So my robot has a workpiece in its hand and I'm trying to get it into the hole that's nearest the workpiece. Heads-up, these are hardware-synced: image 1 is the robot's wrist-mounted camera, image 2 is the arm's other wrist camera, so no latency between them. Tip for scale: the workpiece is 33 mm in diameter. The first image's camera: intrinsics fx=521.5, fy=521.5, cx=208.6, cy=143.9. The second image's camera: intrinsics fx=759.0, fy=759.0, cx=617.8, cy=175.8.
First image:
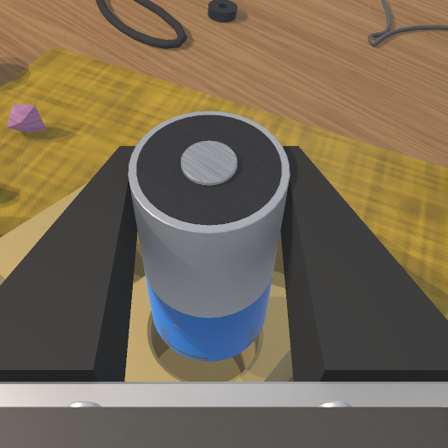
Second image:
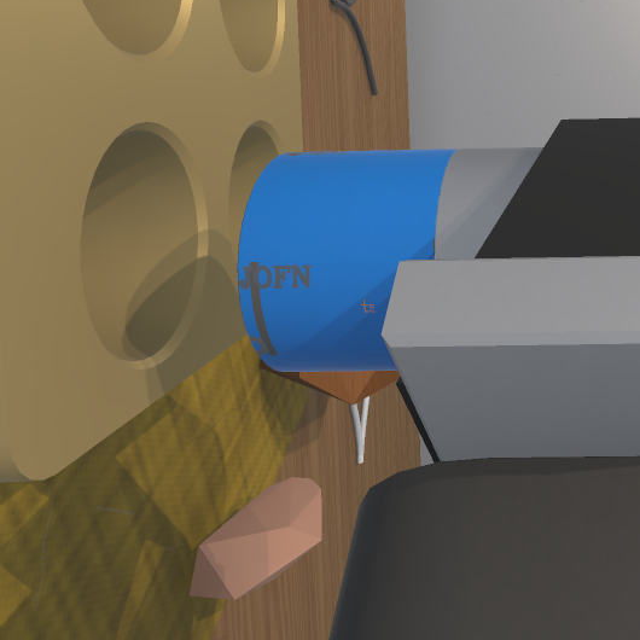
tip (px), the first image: (209, 304)
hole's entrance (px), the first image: (205, 328)
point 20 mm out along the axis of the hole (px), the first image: (211, 294)
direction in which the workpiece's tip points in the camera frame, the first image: [0.00, 0.69, 0.72]
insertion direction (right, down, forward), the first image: [-0.09, 0.74, 0.66]
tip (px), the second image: (291, 260)
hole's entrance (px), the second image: (154, 243)
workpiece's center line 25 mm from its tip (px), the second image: (455, 257)
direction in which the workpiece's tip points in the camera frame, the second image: [-1.00, 0.02, 0.02]
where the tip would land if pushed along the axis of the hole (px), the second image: (142, 264)
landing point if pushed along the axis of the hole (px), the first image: (203, 341)
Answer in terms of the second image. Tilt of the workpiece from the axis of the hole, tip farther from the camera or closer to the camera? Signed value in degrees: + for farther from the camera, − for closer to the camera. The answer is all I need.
7
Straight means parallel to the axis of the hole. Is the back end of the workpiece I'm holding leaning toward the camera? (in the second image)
Yes.
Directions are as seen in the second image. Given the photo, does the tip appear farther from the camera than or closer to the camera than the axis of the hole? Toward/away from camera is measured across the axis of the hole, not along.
closer
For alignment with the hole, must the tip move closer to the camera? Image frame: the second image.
no
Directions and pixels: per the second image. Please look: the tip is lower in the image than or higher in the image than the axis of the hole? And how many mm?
lower, 3.0 mm
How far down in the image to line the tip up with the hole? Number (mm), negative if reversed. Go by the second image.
-3.0
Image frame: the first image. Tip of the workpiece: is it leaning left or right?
Right.
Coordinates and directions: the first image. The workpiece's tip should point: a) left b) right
a
